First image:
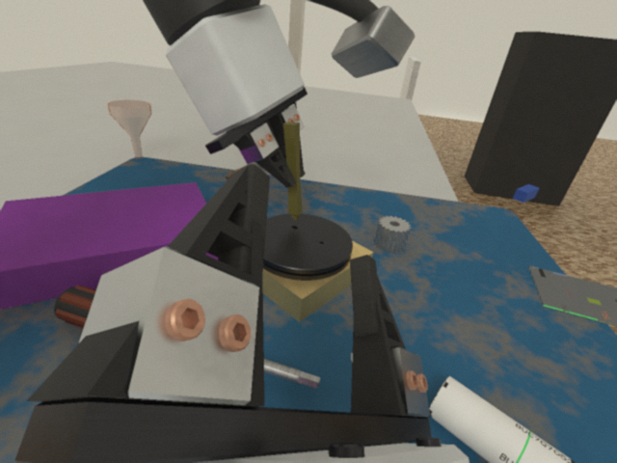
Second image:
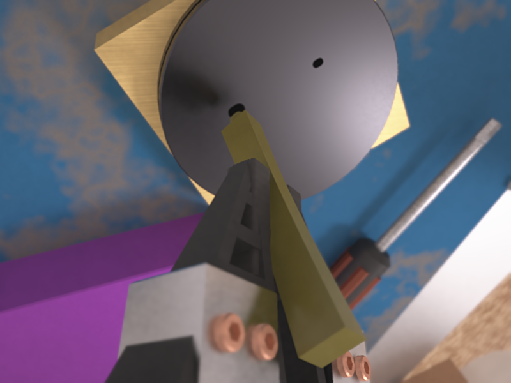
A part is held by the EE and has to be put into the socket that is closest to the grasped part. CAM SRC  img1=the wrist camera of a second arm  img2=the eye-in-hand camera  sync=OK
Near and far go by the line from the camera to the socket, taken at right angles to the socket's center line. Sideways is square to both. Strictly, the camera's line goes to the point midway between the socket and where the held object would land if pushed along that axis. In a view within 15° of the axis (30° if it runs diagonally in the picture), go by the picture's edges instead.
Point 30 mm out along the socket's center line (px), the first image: (297, 190)
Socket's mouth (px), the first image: (294, 227)
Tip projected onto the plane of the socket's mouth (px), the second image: (231, 109)
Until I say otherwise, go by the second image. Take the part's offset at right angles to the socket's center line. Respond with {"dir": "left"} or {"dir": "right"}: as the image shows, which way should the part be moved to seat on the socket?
{"dir": "right"}
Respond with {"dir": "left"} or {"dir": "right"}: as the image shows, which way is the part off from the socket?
{"dir": "left"}
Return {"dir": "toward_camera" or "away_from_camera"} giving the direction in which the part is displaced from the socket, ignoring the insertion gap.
{"dir": "toward_camera"}
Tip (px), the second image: (236, 117)
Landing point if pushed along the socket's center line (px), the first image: (295, 226)
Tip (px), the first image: (295, 219)
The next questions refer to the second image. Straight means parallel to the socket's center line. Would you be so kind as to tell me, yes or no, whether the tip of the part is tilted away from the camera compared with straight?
No
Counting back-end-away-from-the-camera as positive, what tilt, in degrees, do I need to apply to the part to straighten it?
-4 degrees
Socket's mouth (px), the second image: (236, 111)
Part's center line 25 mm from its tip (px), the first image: (294, 188)
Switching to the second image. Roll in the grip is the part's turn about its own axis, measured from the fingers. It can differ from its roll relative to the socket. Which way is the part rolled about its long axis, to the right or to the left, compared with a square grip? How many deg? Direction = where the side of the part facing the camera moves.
Left, 1°
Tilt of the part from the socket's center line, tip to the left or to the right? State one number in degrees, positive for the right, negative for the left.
4
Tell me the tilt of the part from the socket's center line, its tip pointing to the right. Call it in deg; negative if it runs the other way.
4
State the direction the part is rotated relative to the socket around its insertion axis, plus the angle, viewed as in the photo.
counterclockwise, 15°
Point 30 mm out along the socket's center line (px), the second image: (267, 160)
